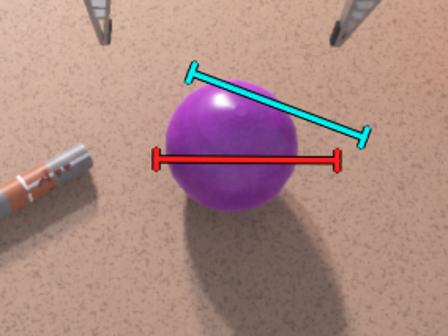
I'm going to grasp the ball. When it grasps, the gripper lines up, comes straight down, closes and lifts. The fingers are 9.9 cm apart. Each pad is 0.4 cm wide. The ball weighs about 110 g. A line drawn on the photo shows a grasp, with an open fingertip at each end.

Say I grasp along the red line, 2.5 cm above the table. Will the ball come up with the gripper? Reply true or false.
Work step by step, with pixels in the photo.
Open fingertips: (156, 159) and (337, 160)
Way in: clear.
The fingers overlap it by 4.6 cm from their tips.
Width at the pads: 7.0 cm
Once gripped, the pads press on it head-on.
Weight: about 110 g
Center of mass: (230, 145), 0.3 cm horizontally from the middle of where it's gripped
The pads can hold that.
Answer: true
